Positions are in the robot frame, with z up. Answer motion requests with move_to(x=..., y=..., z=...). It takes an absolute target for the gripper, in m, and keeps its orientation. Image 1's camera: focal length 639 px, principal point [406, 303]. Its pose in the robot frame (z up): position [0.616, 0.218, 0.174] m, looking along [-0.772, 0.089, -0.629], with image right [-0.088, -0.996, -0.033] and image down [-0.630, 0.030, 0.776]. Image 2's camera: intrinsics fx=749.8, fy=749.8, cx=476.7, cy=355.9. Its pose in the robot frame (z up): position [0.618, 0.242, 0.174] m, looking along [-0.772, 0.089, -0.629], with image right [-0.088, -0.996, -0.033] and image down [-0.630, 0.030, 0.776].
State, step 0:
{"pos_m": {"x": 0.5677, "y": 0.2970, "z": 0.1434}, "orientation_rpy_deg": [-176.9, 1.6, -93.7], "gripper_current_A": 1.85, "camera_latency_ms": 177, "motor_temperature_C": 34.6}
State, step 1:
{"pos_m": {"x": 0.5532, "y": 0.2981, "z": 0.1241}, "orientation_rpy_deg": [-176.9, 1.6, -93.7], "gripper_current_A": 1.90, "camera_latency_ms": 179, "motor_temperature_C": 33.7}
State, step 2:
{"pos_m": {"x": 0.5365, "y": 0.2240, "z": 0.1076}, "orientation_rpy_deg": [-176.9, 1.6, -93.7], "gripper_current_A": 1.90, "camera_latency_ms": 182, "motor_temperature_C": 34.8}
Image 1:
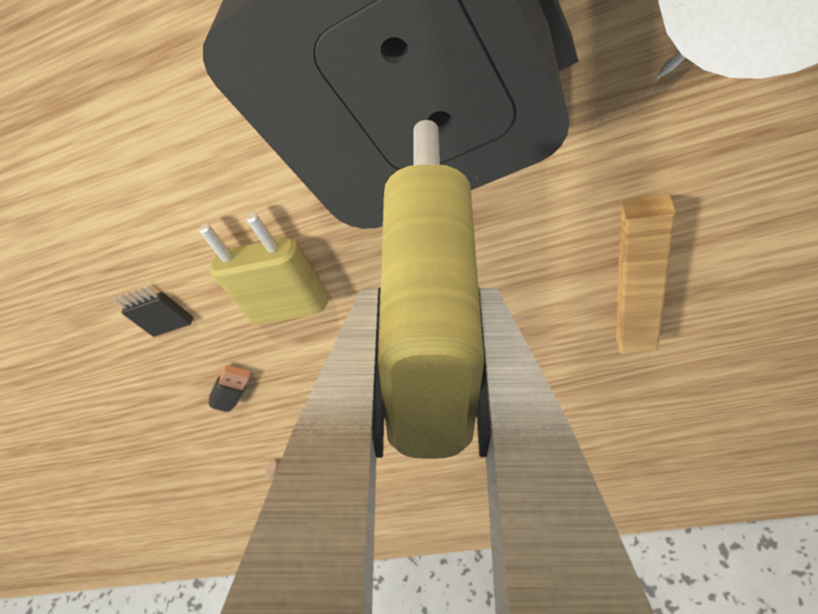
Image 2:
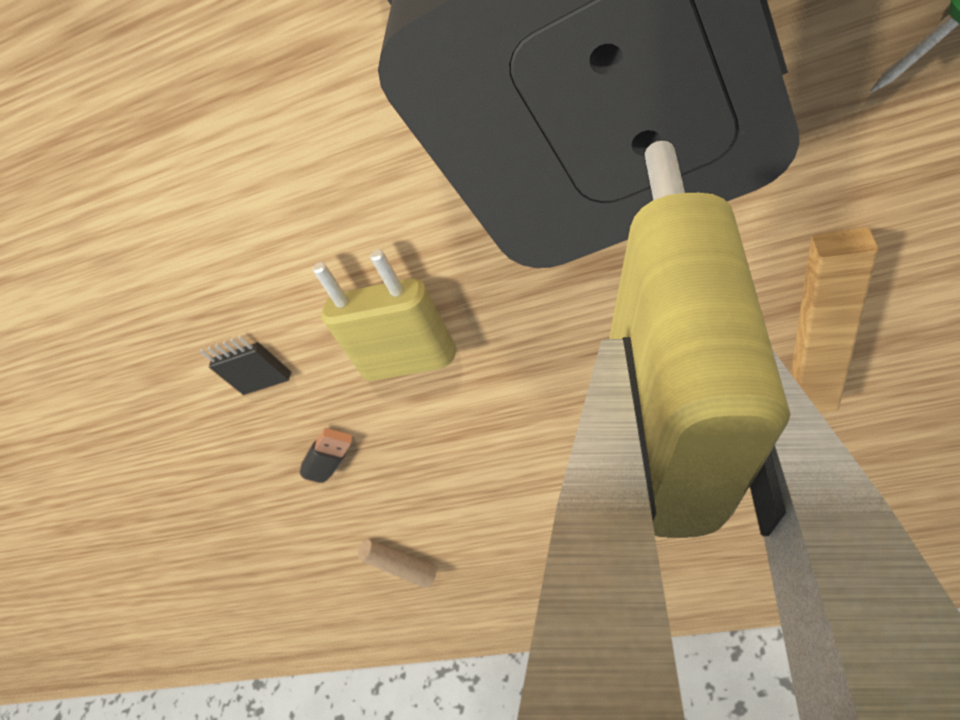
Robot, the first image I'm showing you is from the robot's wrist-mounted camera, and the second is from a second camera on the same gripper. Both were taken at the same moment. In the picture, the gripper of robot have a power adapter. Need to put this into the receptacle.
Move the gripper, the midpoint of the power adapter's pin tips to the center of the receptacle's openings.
move_to(x=0.5398, y=0.2256, z=0.0855)
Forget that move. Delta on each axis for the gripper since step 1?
{"x": -0.0167, "y": -0.0741, "z": -0.0165}
